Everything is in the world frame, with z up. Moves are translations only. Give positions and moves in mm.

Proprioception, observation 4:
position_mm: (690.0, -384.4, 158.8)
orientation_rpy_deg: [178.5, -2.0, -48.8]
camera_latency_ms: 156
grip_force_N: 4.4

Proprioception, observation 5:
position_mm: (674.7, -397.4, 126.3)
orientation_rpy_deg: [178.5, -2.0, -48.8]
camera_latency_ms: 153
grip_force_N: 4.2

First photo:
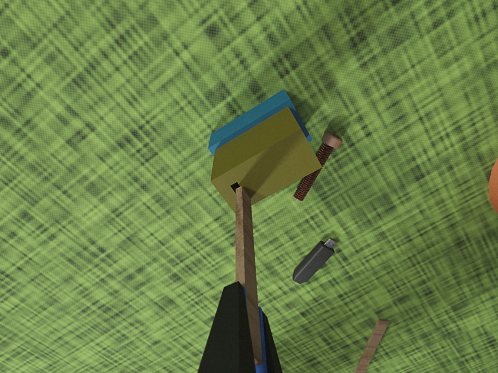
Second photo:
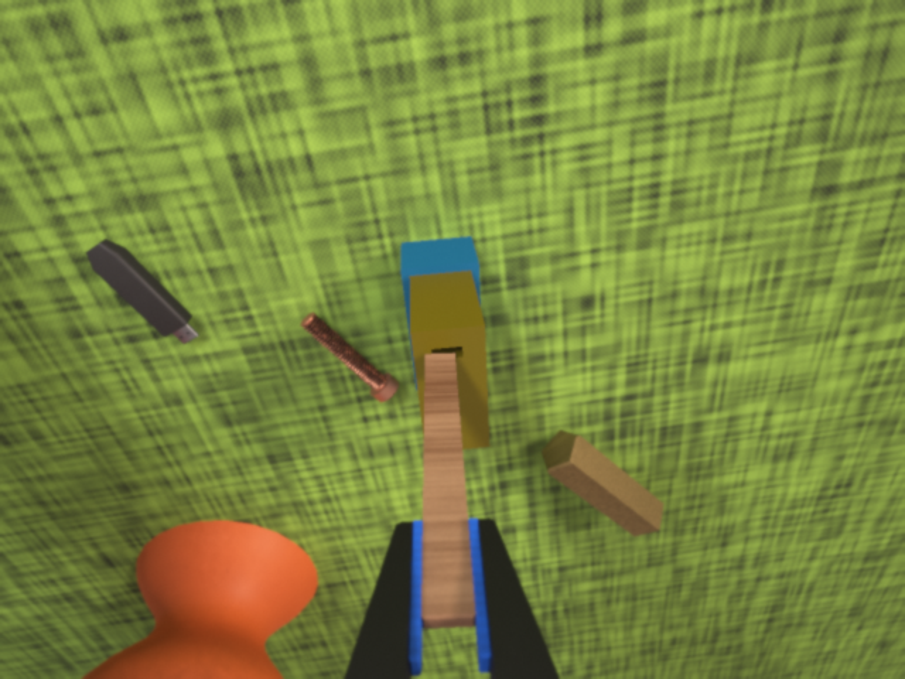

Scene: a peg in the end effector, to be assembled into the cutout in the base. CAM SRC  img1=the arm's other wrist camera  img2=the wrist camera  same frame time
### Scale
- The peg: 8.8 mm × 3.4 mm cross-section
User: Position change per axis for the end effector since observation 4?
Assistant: (-15.3, -13.0, -32.5)
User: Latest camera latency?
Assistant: 153 ms
